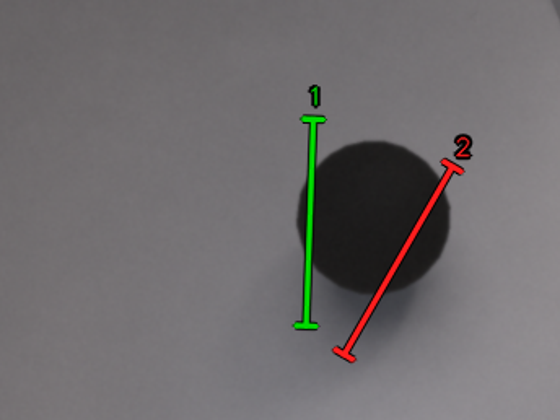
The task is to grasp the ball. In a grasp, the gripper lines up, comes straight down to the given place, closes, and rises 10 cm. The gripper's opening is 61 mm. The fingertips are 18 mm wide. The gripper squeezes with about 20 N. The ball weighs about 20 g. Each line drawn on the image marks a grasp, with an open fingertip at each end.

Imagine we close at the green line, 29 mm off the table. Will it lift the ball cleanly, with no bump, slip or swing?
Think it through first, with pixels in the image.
Open fingertips: [313, 119] and [306, 325]
Way in: clear.
The fingers overlap it by 10 mm from their tips.
They meet a corner or a slope.
That's too steep for friction to hold.
Answer: No.
